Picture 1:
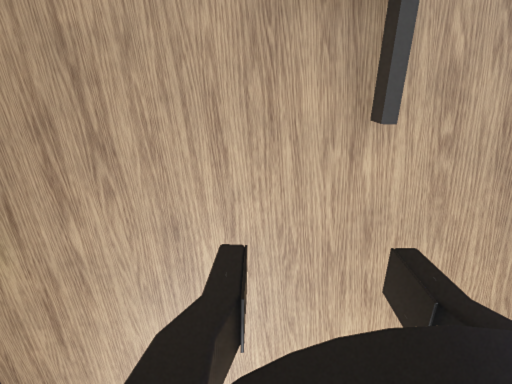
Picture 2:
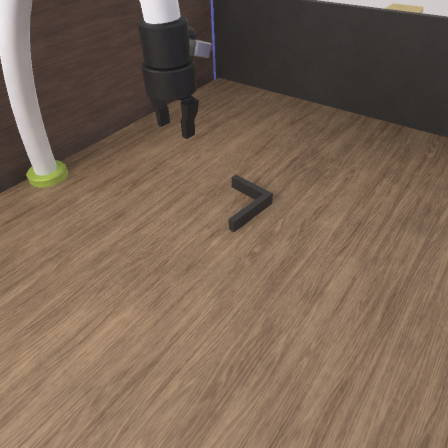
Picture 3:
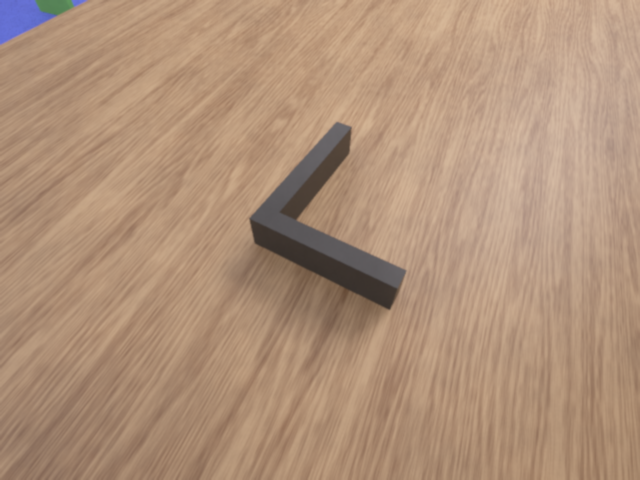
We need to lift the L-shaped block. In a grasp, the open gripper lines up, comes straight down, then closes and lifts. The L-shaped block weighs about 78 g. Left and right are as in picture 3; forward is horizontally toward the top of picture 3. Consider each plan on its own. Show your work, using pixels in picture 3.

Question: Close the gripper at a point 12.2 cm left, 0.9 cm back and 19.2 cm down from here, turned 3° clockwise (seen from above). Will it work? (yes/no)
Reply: Open fingertips: (289, 147) and (344, 171)
Their height above the table: 1.3 cm
Way in: clear.
The fingers overlap it by 1.5 cm from their tips.
Width at the pads: 1.6 cm
Once gripped, the pads press on it head-on.
Weight: about 78 g
Center of mass: (316, 211), 5.5 cm horizontally from the middle of where it's gripped
The pads can hold that.
Answer: yes

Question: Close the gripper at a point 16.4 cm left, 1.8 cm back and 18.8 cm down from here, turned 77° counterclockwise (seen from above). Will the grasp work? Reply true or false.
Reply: Open fingertips: (237, 180) and (287, 146)
Their height above the table: 1.6 cm
Way in: clear.
Between the pads: nothing. They close 1.7 cm to the side of it.
Answer: false

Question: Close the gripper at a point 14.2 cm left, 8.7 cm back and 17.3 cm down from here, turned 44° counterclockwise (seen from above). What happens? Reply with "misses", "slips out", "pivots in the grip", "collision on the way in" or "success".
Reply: Open fingertips: (243, 223) and (324, 207)
Their height above the table: 3.2 cm
Way in: clear.
Between the pads: nothing. They close 0.4 cm short of it.
Answer: misses

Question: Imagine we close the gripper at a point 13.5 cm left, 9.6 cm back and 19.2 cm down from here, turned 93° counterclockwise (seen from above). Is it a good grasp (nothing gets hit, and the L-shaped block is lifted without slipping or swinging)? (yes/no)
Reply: Open fingertips: (275, 274) and (314, 217)
Their height above the table: 1.2 cm
Way in: clear.
The fingers overlap it by 1.6 cm from their tips.
Width at the pads: 1.4 cm
Once gripped, the pads press on it head-on.
Weight: about 78 g
Center of mass: (316, 211), 3.1 cm horizontally from the middle of where it's gripped
The pads can hold that.
Answer: yes

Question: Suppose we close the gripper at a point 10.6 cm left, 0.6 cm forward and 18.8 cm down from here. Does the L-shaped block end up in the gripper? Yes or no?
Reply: Open fingertips: (307, 133) and (364, 154)
Their height above the table: 1.7 cm
Way in: clear.
The fingers overlap it by 1.2 cm from their tips.
Width at the pads: 1.3 cm
Once gripped, the pads press on it head-on.
Weight: about 78 g
Center of mass: (316, 211), 7.4 cm horizontally from the middle of where it's gripped
The pads can hold that.
Answer: Yes
